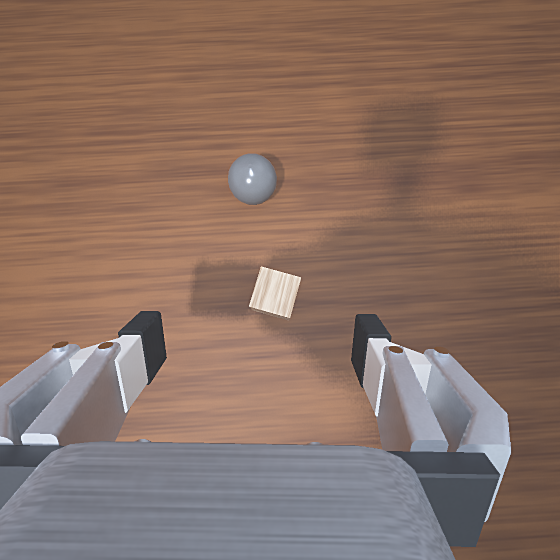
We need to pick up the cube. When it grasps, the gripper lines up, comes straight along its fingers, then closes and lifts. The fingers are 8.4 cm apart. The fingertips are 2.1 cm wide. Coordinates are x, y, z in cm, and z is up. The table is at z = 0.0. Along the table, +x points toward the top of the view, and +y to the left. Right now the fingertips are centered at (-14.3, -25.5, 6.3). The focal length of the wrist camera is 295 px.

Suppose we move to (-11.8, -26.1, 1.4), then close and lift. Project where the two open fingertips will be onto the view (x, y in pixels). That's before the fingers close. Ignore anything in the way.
(208, 295) and (342, 297)

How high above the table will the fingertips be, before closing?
1.4 cm

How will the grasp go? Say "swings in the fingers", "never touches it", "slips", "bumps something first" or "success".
success

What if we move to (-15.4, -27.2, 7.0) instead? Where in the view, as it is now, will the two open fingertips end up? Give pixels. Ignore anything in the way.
(198, 363) and (401, 366)

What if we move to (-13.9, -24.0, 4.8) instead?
(146, 329) and (315, 331)

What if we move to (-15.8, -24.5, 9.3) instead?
(95, 382) and (347, 386)

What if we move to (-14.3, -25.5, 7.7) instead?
(150, 335) and (361, 338)
